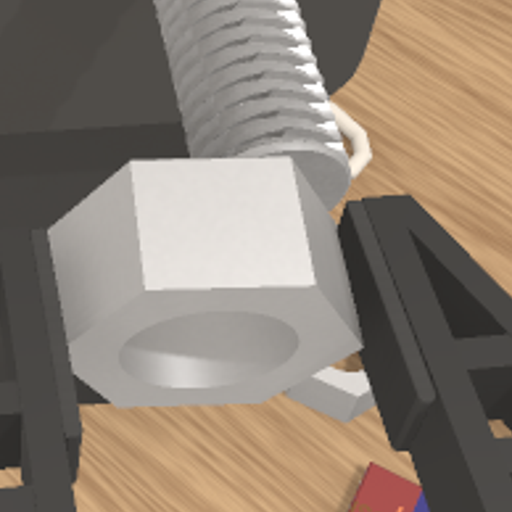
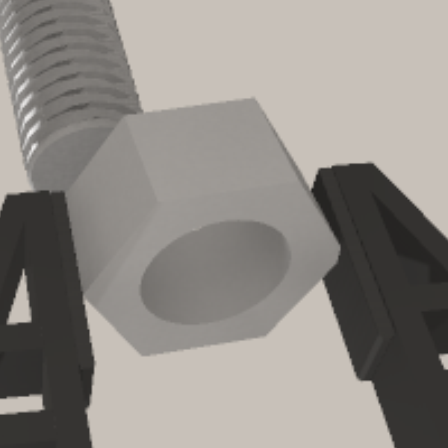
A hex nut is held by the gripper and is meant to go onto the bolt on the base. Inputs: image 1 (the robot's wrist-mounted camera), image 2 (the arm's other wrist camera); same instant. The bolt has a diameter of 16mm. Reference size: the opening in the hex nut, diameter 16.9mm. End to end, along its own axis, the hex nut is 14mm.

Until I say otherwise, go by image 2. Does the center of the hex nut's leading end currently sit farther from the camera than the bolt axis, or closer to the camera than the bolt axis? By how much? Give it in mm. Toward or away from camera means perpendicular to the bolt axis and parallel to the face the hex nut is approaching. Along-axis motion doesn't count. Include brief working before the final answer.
Image 2: leading end at [179, 187], bolt at [91, 169]
Image 1: leading end at [190, 227], bolt at [277, 194]
Let g be the gap along the axis, d the offset away from image 2's camera, and s the offset to the right in image 2
s ≈ 9.3 mm
In image 2 it looks 4.4 mm out along the axis: 0.77 g + 0.64 d - 0.03 s = 4.4
In image 1 it looks 1.1 mm out along the axis: 0.83 g - 0.56 d - 0.05 s = 1.1
Solving: g = 3.8 mm, d = 2.8 mm
Final answer: 2.8 mm farther

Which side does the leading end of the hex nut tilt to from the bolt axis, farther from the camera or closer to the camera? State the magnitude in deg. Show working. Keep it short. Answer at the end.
If it were straight, the hex nut would be seen about 52° from end-on
It's seen about 49° from end-on
Its back end leans 52 - 49 = 3° closer to the camera, so its leading end points farther from the camera
Final answer: 3° farther

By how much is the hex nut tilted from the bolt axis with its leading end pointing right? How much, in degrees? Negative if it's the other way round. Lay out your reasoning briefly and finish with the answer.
Leading end at [179, 187]
10 mm back along its center line: [205, 250]
If it were straight, that would be at [200, 255]
The difference has a component of 6.0 px right
At about 9.1 px/mm, that's 6.0 / 9.1 = 0.7 mm
Its back end leans asin(0.7 / 10) = 4° that way, so its leading end points left
Final answer: -4

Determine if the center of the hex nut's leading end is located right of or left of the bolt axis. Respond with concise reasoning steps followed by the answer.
Leading end at [179, 187], bolt at [91, 169]
Gap along the axis ≈ 3.7 mm
Pushed straight on, it lands at [171, 163]
Its miss has a component of 78.7 px right
Scale that way ≈ 8.45 px/mm
Offset = 78.7 / 8.45 = 9.3 mm
Final answer: right
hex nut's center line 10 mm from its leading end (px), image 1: [203, 317]
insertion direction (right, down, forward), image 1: [-0.08, -0.79, 0.61]
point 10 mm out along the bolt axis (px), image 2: [108, 235]
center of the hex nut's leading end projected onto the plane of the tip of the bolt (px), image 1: [183, 197]

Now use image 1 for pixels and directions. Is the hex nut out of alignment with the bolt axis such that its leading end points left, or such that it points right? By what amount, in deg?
4° right

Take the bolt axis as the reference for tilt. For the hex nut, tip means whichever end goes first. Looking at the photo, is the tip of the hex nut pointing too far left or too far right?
It's pointing too far right.
